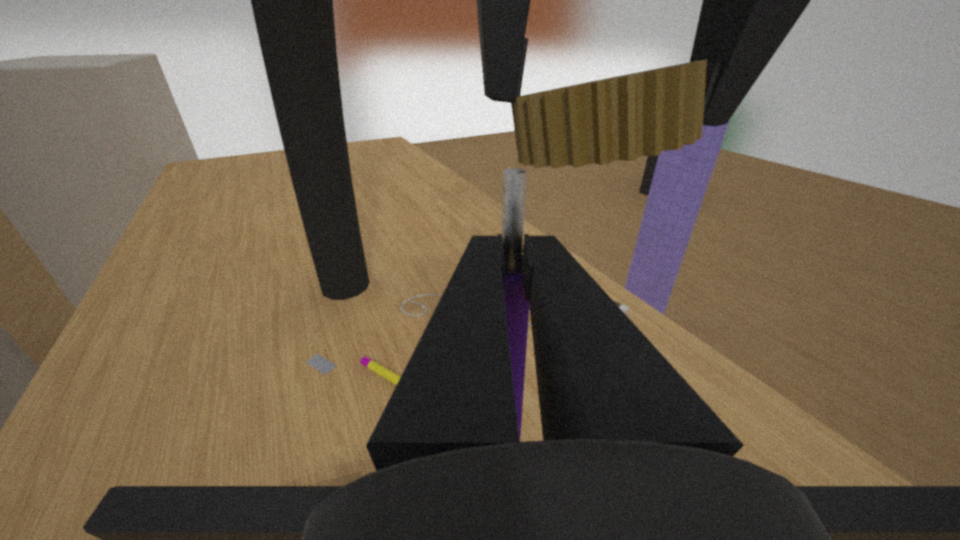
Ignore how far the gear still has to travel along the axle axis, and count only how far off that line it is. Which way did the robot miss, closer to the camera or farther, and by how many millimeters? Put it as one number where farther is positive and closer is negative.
+15 mm

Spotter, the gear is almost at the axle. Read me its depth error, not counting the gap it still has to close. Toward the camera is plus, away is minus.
-15 mm

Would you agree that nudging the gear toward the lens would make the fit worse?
No

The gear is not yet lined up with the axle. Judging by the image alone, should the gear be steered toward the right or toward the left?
Toward the left

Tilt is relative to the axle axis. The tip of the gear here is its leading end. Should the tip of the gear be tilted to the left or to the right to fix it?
The tip should be tilted to the left.

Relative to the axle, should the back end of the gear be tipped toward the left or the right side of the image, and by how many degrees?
Toward the right side, 10 degrees

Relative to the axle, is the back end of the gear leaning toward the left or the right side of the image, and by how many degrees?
Toward the left side, 10 degrees
